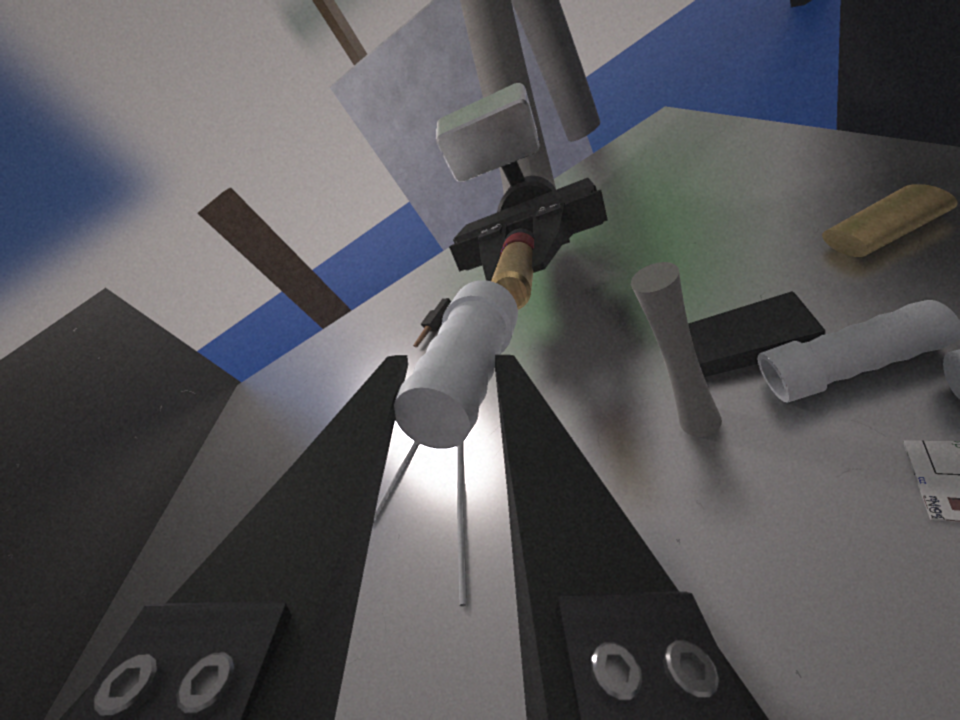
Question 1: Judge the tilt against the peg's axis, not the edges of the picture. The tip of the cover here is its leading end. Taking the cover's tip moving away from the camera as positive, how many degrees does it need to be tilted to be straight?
2.5°
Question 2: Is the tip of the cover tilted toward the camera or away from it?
toward
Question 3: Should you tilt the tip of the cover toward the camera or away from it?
away
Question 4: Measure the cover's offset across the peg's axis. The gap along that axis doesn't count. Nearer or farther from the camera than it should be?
nearer
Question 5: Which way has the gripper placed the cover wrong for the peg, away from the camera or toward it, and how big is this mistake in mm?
Toward the camera, 1 mm.
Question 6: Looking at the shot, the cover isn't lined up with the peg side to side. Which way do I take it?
Right
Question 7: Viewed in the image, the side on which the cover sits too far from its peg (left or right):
Left
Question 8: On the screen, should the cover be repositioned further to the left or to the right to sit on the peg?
It should be repositioned further to the right.
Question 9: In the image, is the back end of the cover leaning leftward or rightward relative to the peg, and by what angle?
Leftward, 3.5°
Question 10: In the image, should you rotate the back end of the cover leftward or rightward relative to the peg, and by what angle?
Rightward, 3.5°
